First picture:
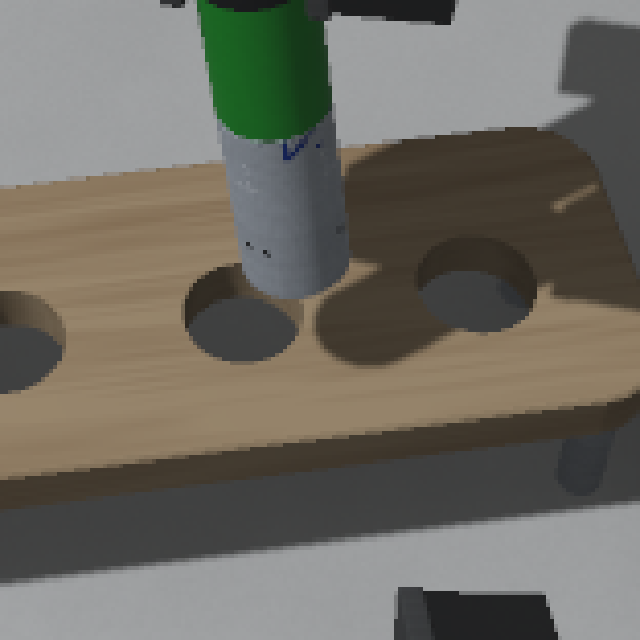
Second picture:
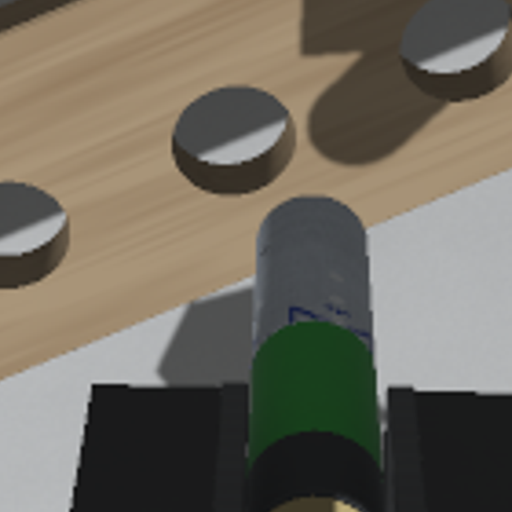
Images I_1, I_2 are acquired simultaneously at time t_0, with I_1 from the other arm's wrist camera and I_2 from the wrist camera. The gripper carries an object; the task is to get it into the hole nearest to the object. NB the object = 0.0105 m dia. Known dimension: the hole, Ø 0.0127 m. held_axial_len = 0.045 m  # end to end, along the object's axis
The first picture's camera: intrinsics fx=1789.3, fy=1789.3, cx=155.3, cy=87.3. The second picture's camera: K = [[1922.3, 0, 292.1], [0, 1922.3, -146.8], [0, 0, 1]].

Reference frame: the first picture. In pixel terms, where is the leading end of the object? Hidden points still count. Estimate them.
(296, 260)
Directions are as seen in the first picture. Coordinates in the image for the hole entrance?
(242, 312)
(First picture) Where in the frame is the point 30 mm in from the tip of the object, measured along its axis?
(263, 29)
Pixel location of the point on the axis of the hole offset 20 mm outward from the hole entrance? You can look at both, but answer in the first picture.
(243, 192)
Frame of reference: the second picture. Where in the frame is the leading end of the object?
(311, 242)
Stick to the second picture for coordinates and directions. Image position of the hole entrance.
(234, 141)
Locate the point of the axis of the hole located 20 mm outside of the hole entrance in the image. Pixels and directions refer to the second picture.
(255, 251)
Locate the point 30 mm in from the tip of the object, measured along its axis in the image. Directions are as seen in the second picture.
(314, 435)
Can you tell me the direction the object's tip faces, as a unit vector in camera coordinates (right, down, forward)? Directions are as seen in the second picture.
[0.00, -0.32, 0.95]
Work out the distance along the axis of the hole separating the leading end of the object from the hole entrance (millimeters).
14.7 mm
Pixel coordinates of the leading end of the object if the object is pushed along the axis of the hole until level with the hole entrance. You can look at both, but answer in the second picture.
(292, 162)
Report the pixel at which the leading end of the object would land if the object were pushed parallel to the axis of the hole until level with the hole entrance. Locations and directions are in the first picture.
(292, 345)
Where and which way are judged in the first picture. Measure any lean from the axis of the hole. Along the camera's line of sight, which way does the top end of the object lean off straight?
Away from the camera
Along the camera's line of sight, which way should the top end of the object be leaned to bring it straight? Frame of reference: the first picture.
Toward the camera
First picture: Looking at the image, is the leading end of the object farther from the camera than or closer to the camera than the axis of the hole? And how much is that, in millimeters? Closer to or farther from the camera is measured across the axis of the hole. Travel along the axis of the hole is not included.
closer, 4.0 mm
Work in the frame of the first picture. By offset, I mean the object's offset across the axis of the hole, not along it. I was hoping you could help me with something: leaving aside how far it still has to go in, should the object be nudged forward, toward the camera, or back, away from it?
back
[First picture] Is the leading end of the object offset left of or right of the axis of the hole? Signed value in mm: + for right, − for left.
5.2
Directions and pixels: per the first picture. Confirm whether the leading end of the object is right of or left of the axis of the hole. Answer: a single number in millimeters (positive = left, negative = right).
-5.2
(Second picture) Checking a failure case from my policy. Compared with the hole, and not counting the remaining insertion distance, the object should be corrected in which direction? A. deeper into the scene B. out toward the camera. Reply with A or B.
B
